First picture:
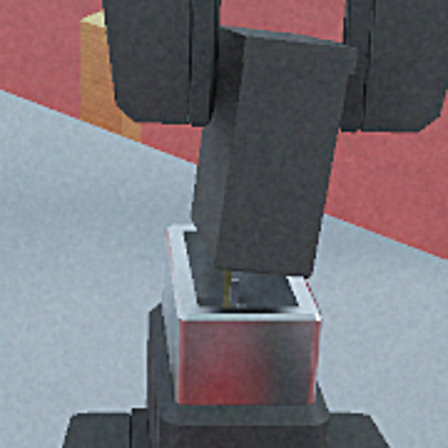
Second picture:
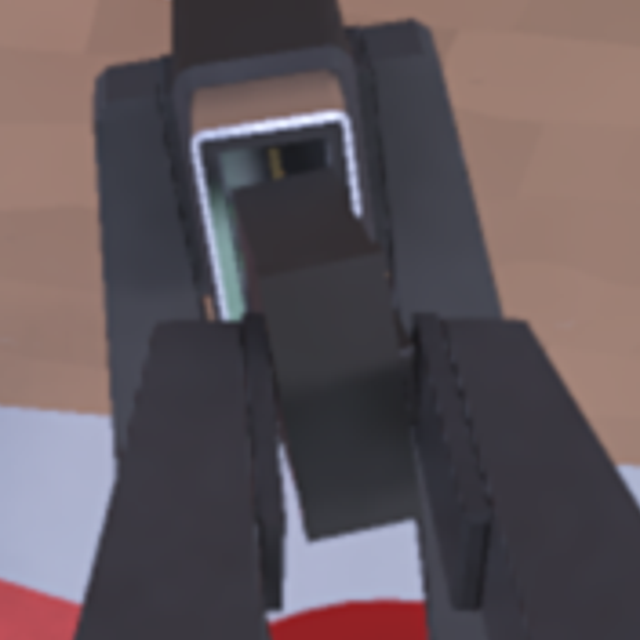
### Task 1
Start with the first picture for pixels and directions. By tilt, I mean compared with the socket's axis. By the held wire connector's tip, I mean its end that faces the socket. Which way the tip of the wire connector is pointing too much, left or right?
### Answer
It points too much to the left.
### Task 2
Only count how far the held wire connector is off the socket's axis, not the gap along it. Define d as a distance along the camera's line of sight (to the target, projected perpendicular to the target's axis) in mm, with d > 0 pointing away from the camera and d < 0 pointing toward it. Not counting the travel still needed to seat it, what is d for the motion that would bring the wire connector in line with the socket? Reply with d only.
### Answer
1.8
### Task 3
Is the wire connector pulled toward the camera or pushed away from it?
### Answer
pulled
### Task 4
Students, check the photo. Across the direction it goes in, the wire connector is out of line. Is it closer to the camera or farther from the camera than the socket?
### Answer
Closer
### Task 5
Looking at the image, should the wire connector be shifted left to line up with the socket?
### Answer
Yes
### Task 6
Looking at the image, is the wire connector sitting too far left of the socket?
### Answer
No
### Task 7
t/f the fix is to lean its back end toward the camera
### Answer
true
